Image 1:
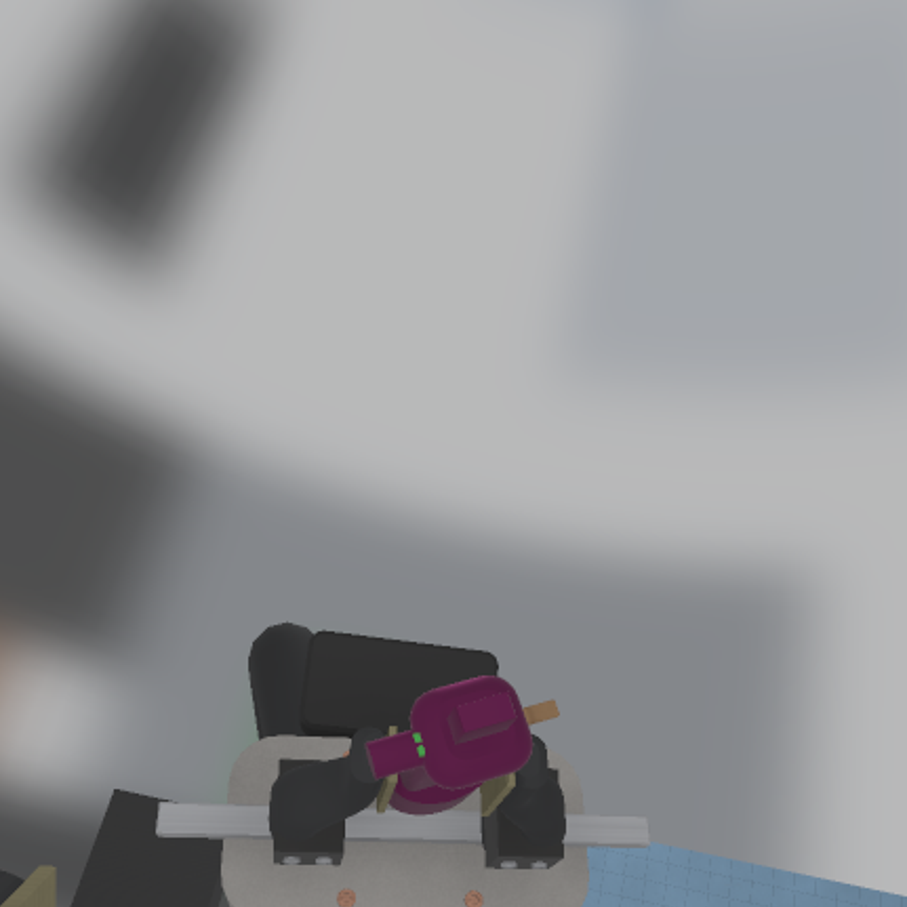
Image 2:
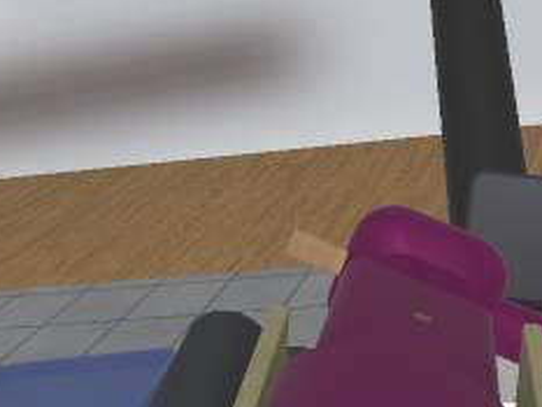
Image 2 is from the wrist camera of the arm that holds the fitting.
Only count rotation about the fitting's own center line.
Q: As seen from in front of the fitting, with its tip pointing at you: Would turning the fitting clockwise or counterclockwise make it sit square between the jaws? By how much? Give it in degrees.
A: Clockwise, 18°
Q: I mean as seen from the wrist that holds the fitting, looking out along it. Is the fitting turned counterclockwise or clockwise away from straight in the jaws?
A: Clockwise
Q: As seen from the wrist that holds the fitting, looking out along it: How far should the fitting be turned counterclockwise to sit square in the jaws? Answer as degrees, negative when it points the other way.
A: 18
